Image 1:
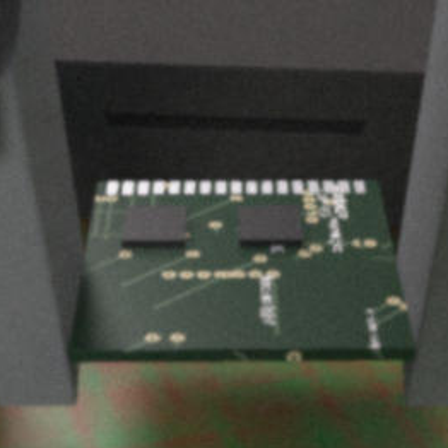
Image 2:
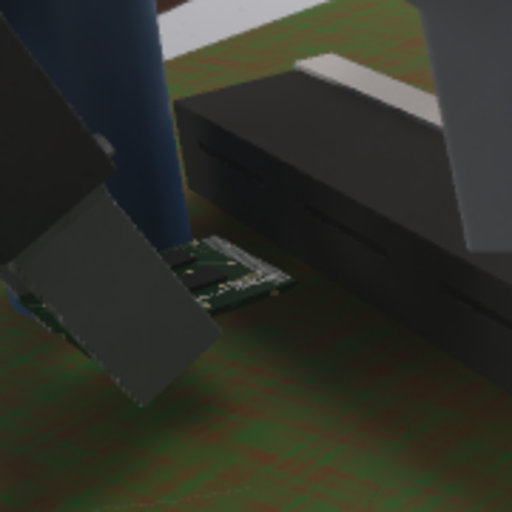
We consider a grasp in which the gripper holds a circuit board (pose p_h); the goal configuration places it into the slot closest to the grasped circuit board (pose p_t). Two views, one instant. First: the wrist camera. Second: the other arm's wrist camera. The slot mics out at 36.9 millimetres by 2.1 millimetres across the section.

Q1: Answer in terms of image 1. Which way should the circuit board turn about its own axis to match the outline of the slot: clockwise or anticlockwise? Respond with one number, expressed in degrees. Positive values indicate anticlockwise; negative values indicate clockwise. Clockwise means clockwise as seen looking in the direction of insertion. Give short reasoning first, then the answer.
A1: Across its leading end, its midline runs from (98, 187) to (376, 185)
Matched to the slot, that would run from (98, 183) to (376, 189)
So it's rolled about 1° anticlockwise
=> -1
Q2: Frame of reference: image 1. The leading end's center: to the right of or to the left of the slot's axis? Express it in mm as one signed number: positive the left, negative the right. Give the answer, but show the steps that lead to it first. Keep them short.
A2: Leading end at (237, 186), slot at (234, 124)
Gap along the axis ≈ 21.3 mm
Pushed straight in, it lands at (241, 125)
Its miss has a component of 6.9 px to the right
Scale that way ≈ 6.96 px/mm
Offset = 6.9 / 6.96 = 1.0 mm
=> -1.0
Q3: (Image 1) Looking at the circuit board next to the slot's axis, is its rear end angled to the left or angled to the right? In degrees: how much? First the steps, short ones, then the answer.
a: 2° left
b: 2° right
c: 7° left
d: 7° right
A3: Leading end at (237, 186)
30 mm back along its center line: (240, 294)
If it were straight, that would be at (230, 295)
The difference has a component of 9.9 px to the right
At about 8.82 px/mm, that's 9.9 / 8.82 = 1.1 mm
Its rear end leans asin(1.1 / 30) = 2° that way, so its leading end points to the left
=> b
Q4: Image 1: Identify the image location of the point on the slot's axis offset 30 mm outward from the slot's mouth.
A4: (228, 214)
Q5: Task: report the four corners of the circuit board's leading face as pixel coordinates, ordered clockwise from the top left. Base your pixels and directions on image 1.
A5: (98, 181), (377, 180), (376, 191), (98, 192)
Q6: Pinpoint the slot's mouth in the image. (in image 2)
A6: (343, 229)
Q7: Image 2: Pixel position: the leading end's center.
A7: (255, 259)
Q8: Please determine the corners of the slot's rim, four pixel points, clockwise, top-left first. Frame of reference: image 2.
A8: (303, 201), (386, 249), (387, 258), (304, 210)
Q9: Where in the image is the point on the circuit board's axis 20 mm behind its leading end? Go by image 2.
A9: (166, 289)
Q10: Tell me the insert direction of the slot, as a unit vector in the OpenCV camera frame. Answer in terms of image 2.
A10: [0.81, -0.29, 0.52]
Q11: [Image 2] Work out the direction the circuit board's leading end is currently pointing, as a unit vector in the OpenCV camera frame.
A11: [0.78, -0.30, 0.55]
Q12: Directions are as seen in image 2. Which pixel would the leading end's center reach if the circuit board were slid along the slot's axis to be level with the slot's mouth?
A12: (345, 230)
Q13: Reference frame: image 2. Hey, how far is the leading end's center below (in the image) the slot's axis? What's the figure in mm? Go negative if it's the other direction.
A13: +0.4
